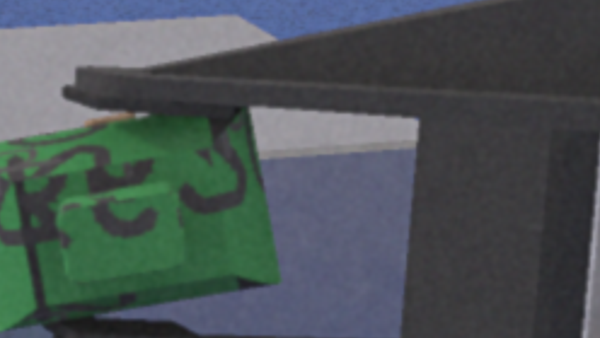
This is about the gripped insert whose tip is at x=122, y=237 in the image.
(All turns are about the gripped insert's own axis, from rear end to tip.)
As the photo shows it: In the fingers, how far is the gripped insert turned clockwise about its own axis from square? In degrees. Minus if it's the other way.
-15
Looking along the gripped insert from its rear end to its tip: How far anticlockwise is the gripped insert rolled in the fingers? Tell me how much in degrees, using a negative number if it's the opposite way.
-15
